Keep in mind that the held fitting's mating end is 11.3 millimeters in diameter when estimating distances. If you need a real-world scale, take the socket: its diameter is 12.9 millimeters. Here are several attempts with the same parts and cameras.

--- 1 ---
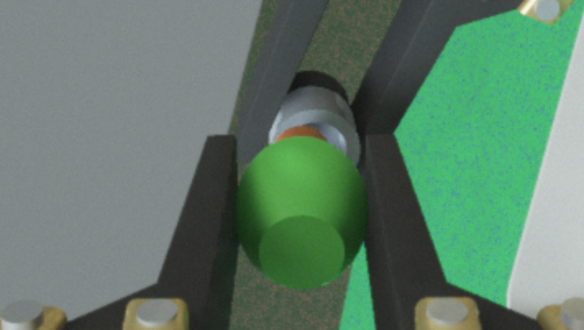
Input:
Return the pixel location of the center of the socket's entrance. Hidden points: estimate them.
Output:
(315, 151)

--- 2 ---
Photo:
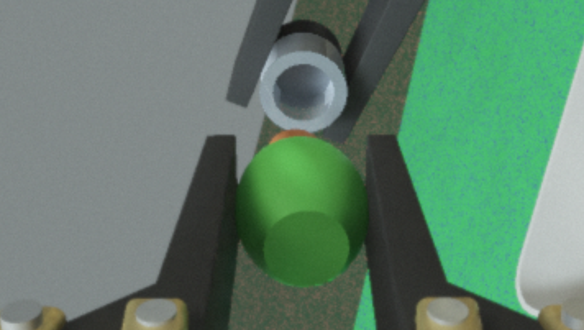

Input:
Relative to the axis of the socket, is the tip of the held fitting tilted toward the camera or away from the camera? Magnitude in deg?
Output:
away, 2°

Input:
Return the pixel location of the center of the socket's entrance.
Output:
(303, 92)
